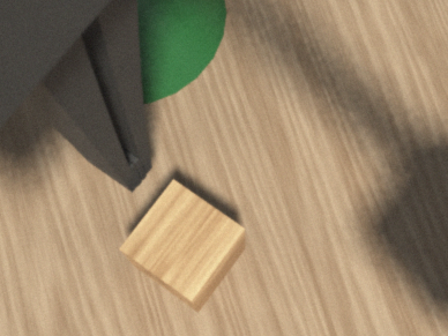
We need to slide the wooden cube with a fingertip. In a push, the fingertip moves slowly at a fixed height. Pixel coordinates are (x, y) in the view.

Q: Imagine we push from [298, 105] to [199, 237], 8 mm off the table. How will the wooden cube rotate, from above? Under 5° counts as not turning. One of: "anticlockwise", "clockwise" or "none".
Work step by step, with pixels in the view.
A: In the view, it goes mostly down.
The center of mass is at [186, 249].
The push's line passes through the center of mass.
Pushing down, through the center of mass, slides it with almost no turn.
Answer: none
